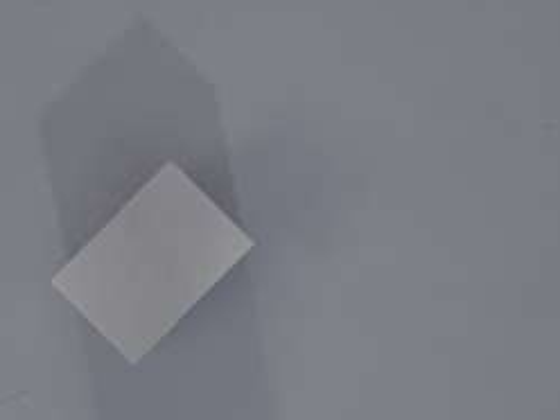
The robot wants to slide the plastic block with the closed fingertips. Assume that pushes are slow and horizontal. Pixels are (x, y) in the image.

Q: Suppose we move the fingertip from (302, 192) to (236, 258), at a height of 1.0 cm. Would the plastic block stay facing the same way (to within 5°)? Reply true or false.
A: false
